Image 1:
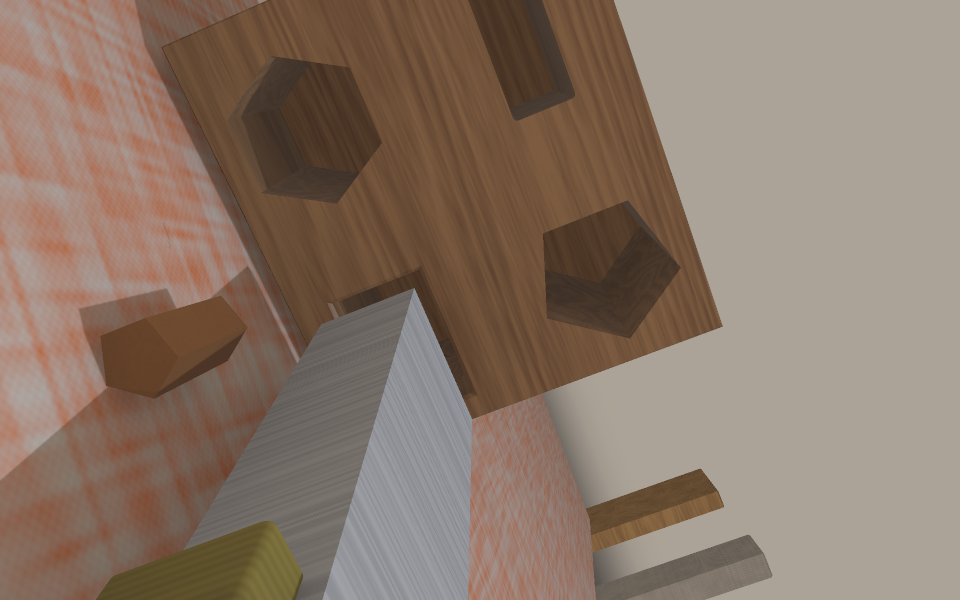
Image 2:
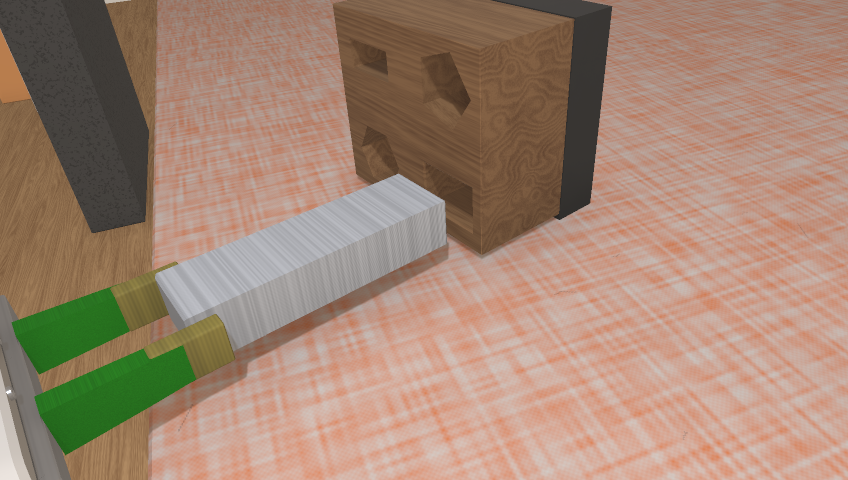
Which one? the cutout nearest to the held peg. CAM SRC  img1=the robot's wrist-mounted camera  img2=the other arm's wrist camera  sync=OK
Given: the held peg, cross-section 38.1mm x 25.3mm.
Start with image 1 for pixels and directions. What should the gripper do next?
It's lined up and straight, so guide it straight in.
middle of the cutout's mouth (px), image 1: (403, 350)
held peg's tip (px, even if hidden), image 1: (398, 370)
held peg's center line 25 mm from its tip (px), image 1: (387, 410)
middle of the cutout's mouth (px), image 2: (447, 196)
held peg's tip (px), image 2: (424, 207)
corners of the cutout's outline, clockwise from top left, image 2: (423, 163), (471, 188), (471, 231), (426, 203)
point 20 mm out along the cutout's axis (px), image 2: (417, 210)
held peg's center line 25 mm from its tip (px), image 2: (384, 225)
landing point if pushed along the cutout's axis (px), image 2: (447, 196)
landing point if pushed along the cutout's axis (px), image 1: (403, 350)
